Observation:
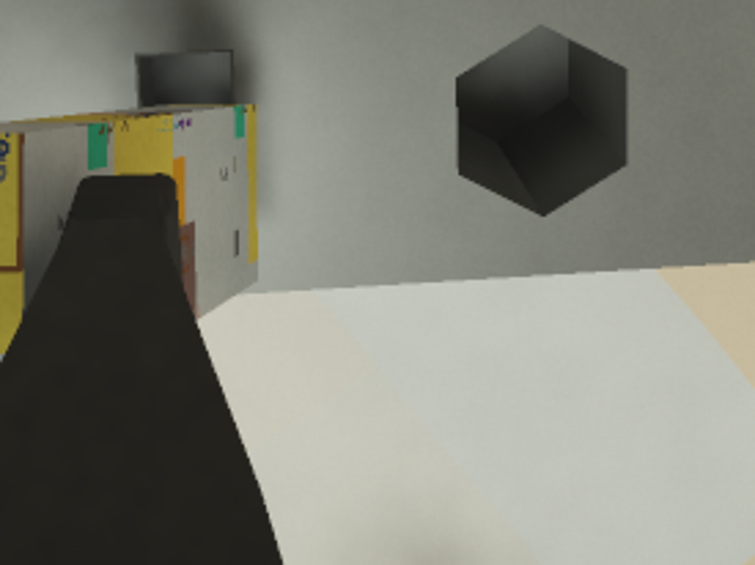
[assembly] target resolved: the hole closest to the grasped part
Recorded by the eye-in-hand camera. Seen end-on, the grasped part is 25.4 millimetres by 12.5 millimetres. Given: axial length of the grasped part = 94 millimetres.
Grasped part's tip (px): [215, 191]
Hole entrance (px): [188, 140]
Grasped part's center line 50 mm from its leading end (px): [109, 228]
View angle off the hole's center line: 16.4°
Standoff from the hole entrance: 10.8 mm
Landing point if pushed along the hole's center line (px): [215, 169]
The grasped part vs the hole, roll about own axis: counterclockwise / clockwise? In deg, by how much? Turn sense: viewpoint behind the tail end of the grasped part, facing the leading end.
Clockwise, 0.6°
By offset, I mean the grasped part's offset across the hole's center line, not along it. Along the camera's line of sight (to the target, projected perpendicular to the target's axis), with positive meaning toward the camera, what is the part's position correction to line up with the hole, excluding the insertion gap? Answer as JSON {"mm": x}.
{"mm": 4.4}
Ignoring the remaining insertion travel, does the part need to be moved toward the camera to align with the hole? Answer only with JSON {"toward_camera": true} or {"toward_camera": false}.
{"toward_camera": true}
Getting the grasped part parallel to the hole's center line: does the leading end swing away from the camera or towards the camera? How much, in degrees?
Towards, 13.2°
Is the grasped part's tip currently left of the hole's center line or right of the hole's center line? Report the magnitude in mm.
Right, 4.2 mm
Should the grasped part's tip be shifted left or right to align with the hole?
Left
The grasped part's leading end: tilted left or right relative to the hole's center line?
Right
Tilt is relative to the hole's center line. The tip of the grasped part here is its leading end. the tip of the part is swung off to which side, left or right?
right
